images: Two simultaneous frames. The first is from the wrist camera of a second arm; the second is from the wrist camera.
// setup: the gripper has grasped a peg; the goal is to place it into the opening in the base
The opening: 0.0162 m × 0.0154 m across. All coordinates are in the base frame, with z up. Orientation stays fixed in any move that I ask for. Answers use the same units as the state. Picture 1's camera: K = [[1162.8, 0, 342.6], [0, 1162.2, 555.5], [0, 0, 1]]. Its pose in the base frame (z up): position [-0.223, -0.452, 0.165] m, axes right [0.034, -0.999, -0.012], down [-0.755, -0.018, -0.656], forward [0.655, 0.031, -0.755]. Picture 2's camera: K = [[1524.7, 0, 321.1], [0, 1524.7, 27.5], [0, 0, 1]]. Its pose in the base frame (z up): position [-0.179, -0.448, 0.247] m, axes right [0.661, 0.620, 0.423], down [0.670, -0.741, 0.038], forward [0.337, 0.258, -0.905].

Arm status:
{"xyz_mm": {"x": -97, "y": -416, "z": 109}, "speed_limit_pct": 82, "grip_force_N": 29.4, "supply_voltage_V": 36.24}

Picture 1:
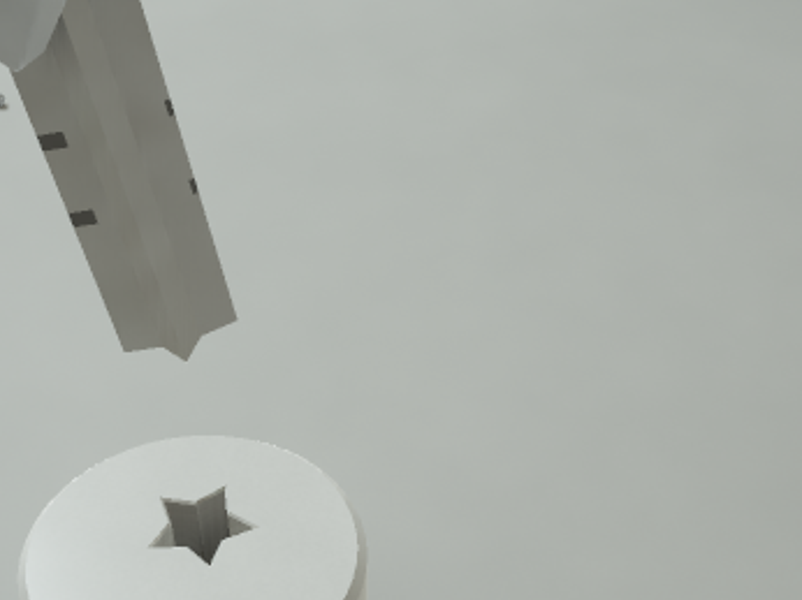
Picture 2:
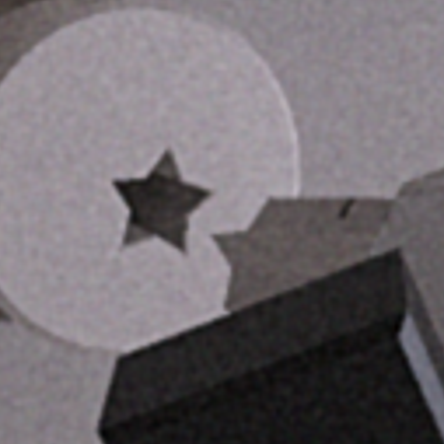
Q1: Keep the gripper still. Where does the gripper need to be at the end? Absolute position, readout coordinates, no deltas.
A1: {"x": -97, "y": -416, "z": 109}
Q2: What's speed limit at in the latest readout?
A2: 82%
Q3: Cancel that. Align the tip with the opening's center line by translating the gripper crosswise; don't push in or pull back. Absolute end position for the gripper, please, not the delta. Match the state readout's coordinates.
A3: {"x": -99, "y": -415, "z": 109}
